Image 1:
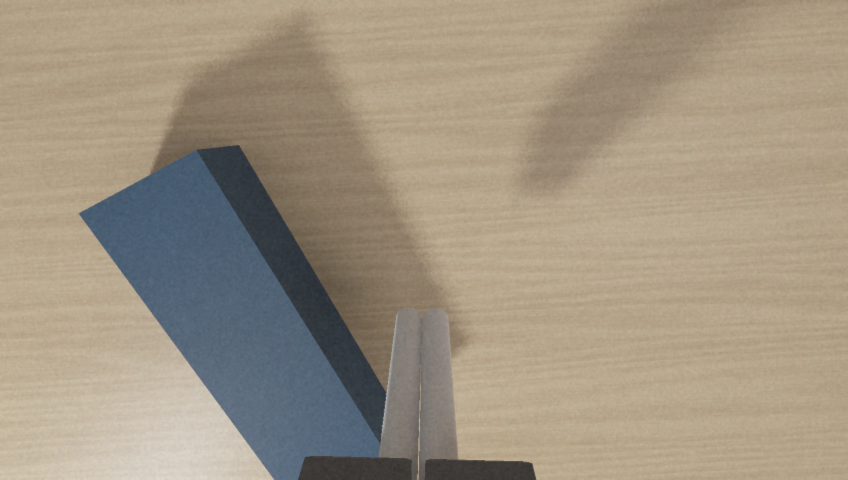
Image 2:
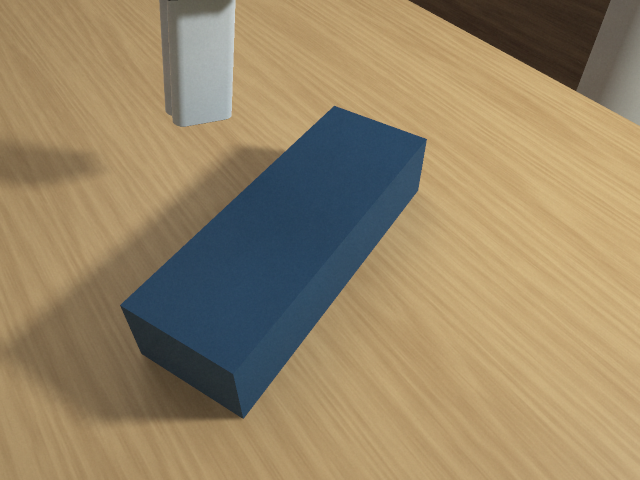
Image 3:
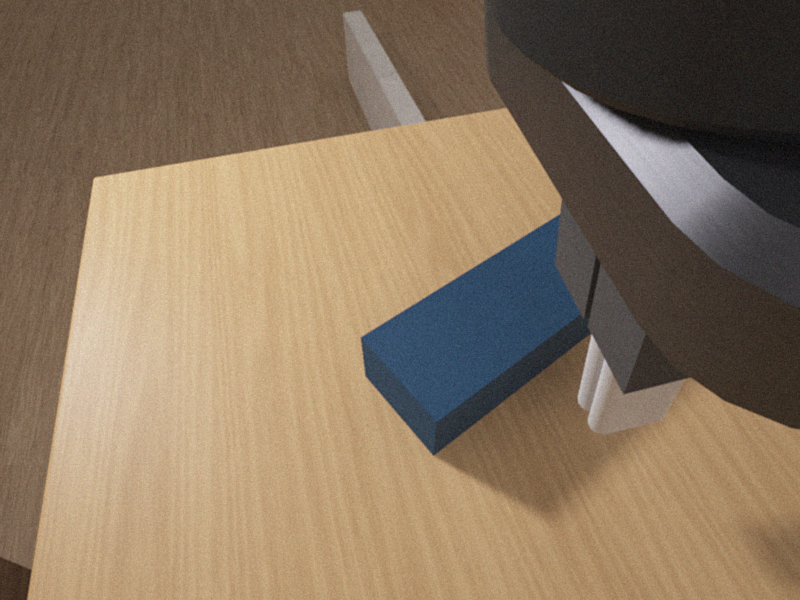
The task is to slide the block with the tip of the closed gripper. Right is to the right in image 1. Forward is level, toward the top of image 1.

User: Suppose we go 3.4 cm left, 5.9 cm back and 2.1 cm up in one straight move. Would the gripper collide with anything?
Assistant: No.
